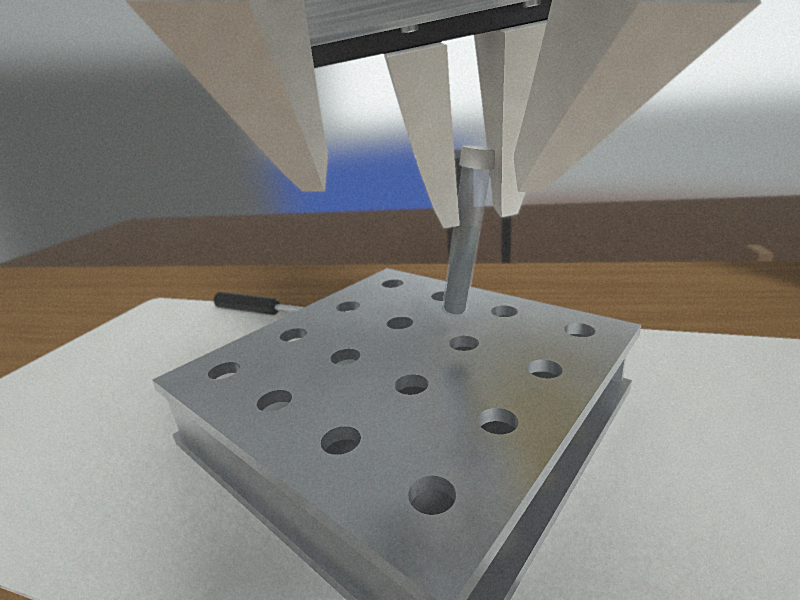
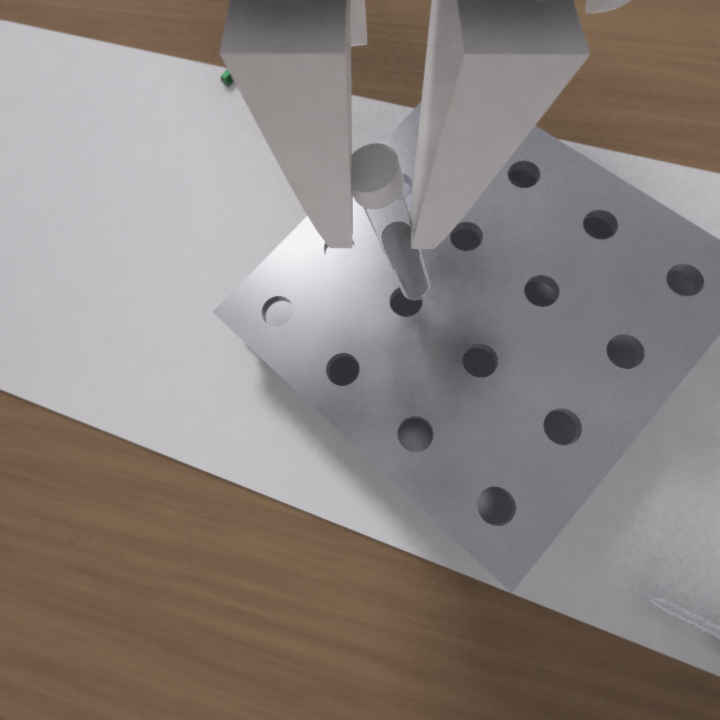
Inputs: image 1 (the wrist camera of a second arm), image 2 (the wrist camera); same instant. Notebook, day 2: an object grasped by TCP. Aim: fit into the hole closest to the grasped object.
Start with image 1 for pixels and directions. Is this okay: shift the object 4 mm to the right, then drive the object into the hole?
No. Tilt the object's rear end 10 degrees to the left, pivoting on its bottom. Then make that move, and push it straight in.
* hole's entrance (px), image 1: (463, 343)
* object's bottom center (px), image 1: (454, 311)
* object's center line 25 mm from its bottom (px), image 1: (462, 256)
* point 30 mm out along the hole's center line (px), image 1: (462, 279)
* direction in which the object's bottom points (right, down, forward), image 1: [-0.09, 0.91, 0.42]
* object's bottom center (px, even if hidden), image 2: (416, 287)
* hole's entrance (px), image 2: (406, 301)
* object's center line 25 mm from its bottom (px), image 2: (403, 254)
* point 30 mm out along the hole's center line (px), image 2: (405, 266)
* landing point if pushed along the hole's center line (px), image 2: (415, 303)
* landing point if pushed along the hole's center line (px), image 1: (455, 342)
